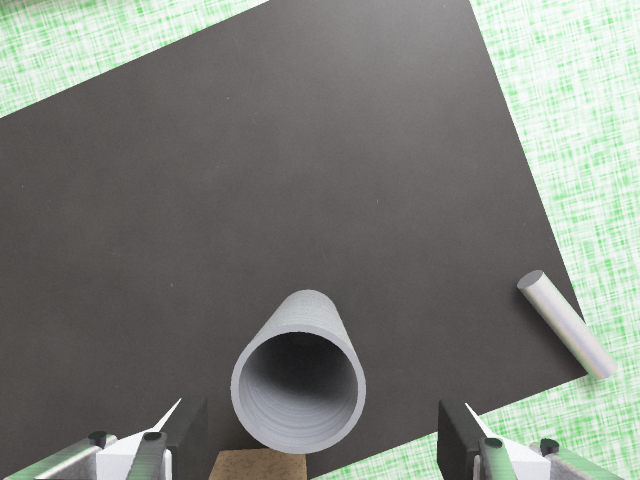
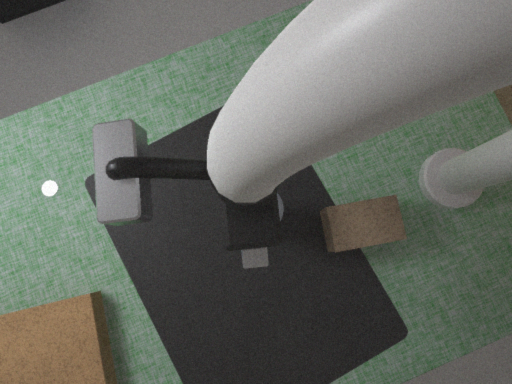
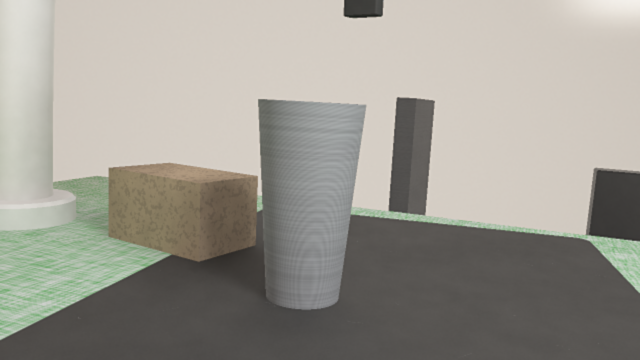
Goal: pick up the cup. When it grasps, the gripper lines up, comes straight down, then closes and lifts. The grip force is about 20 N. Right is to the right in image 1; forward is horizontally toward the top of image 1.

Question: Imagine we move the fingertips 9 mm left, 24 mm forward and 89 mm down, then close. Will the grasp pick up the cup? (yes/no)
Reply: no

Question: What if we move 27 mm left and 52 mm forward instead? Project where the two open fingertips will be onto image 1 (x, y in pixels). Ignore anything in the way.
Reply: (122, 274) and (358, 277)

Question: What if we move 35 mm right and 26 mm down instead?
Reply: (314, 393) and (511, 396)

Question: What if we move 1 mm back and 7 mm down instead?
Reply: (213, 419) and (432, 423)

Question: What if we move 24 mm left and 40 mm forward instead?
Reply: (131, 310) and (365, 313)

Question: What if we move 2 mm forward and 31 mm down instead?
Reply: (227, 383) and (418, 385)

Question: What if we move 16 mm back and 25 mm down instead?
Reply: (225, 434) and (420, 437)

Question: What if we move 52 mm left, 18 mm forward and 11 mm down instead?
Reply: (70, 362) and (285, 365)
